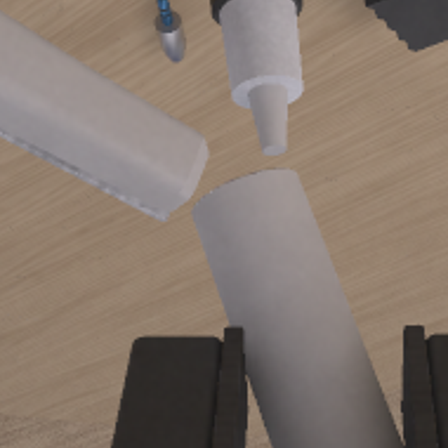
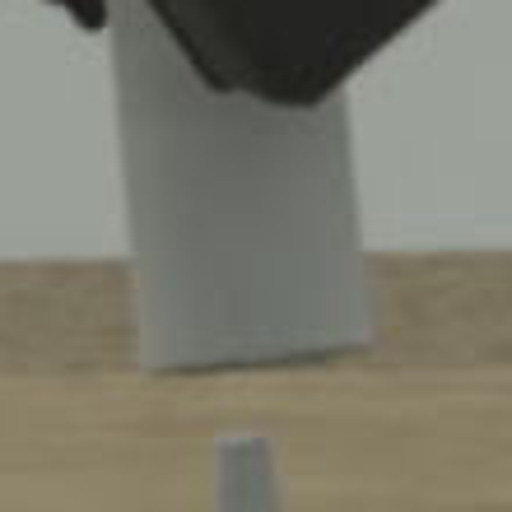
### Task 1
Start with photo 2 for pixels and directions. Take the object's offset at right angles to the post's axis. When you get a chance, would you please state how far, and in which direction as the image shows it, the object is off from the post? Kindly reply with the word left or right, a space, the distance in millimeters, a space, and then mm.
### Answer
right 1.4 mm
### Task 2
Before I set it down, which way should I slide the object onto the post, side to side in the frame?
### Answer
Left
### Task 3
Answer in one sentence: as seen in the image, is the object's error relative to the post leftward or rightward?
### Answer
Its error is rightward.
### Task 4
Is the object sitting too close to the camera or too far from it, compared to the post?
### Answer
Too close
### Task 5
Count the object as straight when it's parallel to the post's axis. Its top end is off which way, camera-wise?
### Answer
Away from the camera.
